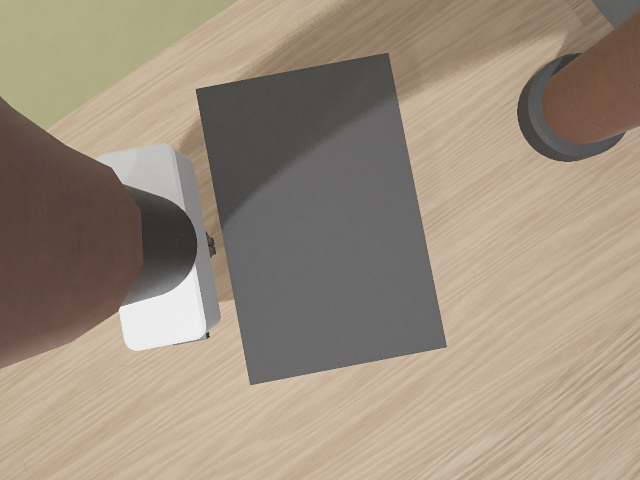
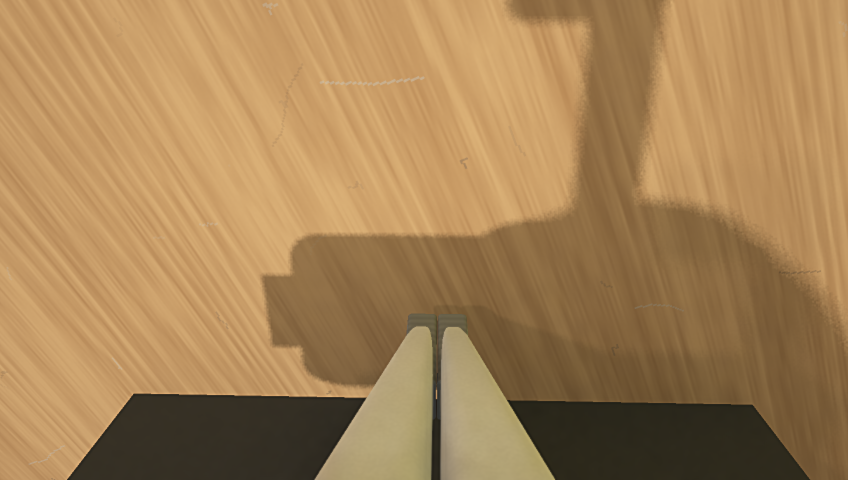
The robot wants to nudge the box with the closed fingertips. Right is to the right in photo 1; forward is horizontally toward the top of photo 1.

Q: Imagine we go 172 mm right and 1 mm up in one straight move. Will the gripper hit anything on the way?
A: Yes
